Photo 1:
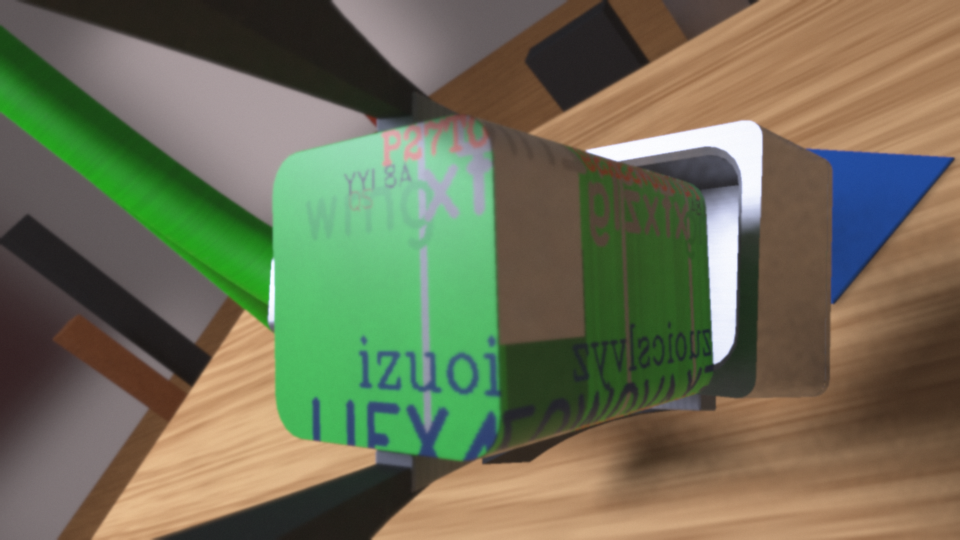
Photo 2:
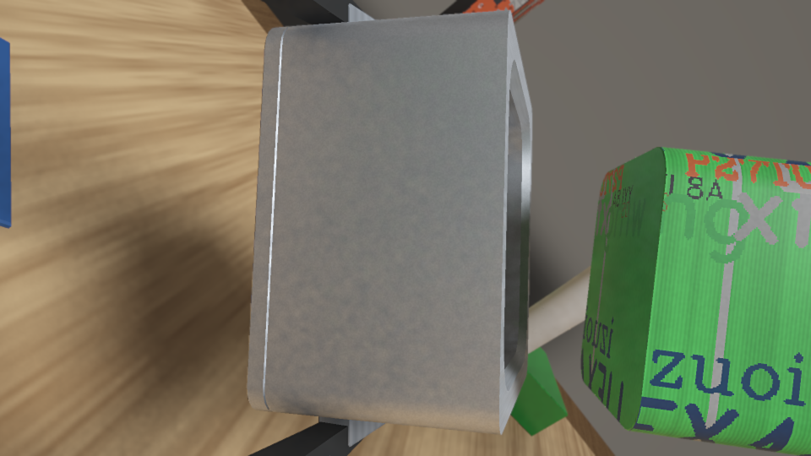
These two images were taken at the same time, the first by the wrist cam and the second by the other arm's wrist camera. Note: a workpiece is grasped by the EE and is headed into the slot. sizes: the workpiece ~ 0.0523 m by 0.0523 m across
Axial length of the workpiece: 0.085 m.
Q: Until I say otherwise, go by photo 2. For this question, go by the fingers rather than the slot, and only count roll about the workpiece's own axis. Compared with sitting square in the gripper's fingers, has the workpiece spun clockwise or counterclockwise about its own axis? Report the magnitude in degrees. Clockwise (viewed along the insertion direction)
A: counterclockwise, 2°

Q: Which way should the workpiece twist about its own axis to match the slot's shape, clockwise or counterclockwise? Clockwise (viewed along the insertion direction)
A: clockwise

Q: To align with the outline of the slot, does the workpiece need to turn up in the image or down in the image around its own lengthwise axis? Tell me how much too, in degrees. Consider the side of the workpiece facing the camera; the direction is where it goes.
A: up, 2°

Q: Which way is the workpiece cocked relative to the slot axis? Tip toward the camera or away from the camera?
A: toward

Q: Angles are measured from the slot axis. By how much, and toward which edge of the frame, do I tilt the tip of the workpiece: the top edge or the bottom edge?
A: 6° toward the bottom edge

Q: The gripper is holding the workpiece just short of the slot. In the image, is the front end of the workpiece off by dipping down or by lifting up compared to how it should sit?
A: up

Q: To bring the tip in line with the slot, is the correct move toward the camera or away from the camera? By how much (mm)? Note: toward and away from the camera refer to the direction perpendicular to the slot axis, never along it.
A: toward, 5.3 mm

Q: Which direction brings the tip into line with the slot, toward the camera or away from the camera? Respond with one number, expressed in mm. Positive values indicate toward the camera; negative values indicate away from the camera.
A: 5.3

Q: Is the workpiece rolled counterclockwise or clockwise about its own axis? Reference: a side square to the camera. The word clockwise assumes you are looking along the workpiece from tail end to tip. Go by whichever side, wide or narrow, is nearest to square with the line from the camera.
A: counterclockwise

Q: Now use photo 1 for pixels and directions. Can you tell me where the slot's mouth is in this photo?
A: [639, 261]

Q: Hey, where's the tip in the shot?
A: [611, 290]

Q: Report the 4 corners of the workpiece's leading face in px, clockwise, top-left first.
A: [524, 201], [705, 177], [715, 397], [530, 387]

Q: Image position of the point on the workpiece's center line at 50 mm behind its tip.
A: [496, 290]

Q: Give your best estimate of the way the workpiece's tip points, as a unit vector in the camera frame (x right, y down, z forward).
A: [0.61, 0.03, 0.79]

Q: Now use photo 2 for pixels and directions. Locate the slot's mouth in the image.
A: [520, 230]

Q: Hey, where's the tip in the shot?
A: [614, 281]

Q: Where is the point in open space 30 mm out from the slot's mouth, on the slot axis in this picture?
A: [670, 233]

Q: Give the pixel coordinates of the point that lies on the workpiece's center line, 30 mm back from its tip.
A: [760, 299]

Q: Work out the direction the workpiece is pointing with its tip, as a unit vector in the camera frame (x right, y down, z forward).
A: [-0.99, -0.12, 0.09]

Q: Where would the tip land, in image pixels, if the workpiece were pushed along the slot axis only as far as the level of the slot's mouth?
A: [521, 277]

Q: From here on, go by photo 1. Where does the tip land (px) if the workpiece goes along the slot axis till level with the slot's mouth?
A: [655, 296]
